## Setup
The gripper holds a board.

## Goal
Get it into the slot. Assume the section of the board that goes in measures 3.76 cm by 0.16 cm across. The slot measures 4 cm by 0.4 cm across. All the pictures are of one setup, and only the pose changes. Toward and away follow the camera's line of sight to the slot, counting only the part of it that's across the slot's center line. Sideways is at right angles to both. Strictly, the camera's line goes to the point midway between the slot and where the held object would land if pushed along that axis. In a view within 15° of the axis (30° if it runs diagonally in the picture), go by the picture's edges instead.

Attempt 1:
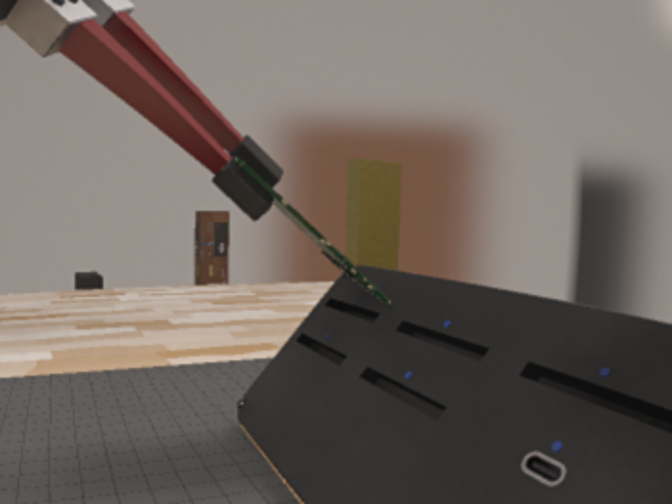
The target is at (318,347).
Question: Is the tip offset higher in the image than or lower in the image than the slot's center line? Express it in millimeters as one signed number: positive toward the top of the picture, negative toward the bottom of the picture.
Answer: +26.5
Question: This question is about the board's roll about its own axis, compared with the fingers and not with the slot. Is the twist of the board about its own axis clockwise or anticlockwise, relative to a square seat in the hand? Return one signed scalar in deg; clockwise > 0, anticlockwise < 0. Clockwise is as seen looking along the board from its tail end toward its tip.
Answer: -25.1
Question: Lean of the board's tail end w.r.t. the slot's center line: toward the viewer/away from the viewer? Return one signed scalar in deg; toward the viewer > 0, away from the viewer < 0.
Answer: -2.1
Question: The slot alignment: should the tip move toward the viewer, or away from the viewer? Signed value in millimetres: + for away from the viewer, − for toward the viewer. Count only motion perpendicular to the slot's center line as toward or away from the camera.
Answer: +0.9
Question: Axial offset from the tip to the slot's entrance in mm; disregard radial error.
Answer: 1.0 mm

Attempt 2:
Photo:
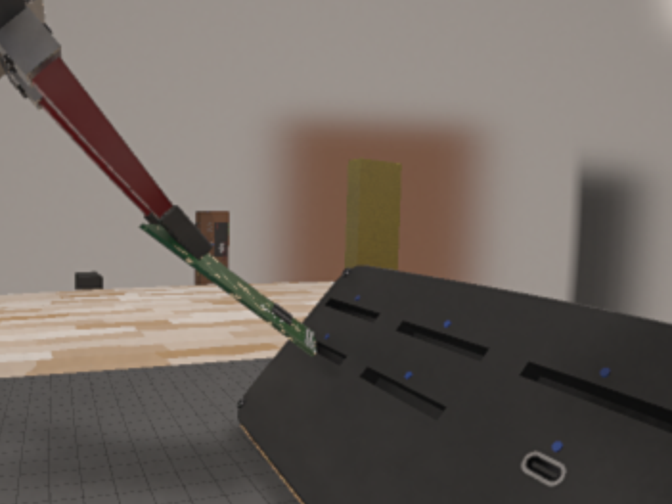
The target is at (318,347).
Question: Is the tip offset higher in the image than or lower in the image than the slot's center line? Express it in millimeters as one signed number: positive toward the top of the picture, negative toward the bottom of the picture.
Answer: -0.1
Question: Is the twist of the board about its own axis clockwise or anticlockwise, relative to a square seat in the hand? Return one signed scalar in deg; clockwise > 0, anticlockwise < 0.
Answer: +11.1
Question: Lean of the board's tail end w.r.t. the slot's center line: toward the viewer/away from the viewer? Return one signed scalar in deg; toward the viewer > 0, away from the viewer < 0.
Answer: -17.6
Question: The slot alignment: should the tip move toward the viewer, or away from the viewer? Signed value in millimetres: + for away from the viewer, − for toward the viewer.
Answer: +8.9
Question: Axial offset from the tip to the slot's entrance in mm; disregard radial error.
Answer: 6.6 mm

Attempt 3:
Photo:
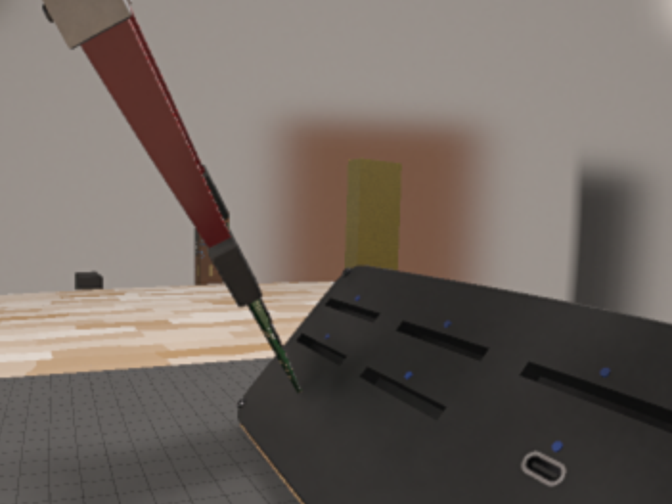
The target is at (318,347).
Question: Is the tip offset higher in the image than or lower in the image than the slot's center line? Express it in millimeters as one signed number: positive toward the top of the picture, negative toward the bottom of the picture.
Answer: -10.1
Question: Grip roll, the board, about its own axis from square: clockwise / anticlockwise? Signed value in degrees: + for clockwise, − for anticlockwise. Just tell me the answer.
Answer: 0.0
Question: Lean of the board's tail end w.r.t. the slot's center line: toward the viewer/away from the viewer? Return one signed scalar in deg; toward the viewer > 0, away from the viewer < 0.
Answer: +20.8
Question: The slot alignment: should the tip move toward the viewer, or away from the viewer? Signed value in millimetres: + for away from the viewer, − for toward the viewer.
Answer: -5.4
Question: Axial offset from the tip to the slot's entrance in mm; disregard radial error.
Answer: 5.2 mm

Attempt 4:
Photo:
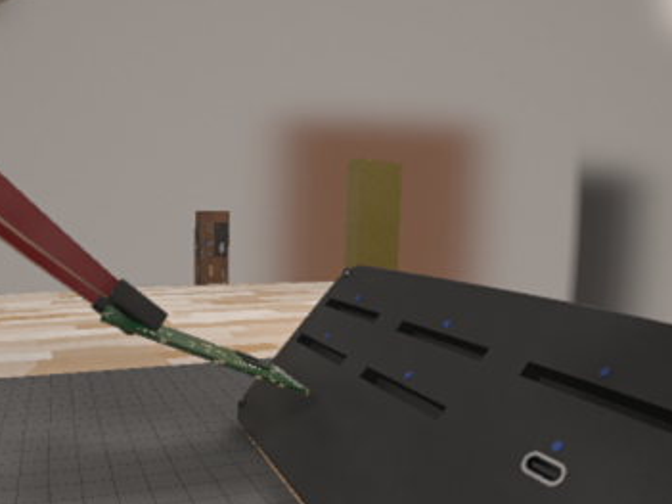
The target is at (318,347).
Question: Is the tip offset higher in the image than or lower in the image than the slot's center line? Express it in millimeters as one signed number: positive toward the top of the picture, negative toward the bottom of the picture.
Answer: -14.3
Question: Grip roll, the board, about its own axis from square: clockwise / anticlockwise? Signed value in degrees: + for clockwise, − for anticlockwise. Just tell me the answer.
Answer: +13.1
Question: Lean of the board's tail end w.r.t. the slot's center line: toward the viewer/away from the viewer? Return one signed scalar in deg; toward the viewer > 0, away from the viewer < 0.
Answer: -3.6
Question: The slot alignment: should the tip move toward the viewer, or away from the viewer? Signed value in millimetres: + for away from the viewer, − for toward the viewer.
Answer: +7.5
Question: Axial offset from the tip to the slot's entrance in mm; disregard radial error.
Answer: 4.0 mm

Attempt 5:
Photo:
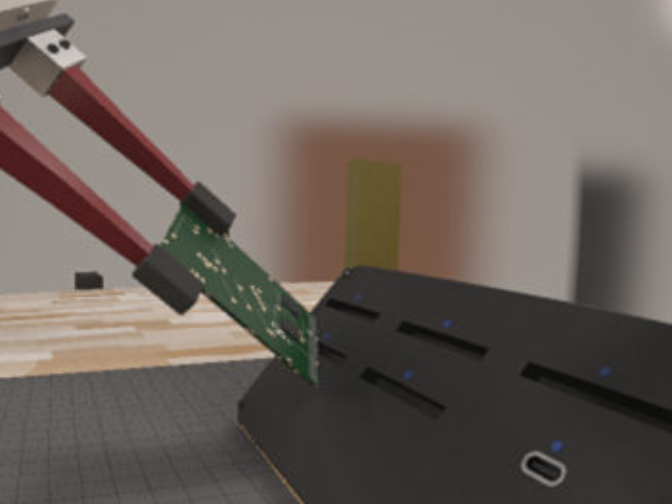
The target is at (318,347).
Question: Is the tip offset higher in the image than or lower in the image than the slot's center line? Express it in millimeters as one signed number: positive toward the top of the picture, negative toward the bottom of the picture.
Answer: -1.5
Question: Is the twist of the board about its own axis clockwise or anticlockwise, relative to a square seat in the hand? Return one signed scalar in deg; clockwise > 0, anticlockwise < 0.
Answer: -5.9
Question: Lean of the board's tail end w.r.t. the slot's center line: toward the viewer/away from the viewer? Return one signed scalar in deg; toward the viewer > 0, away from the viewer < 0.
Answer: +1.9
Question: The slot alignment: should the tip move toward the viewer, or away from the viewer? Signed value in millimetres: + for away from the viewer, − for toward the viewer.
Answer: +3.2
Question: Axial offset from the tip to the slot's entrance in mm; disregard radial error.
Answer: 1.9 mm
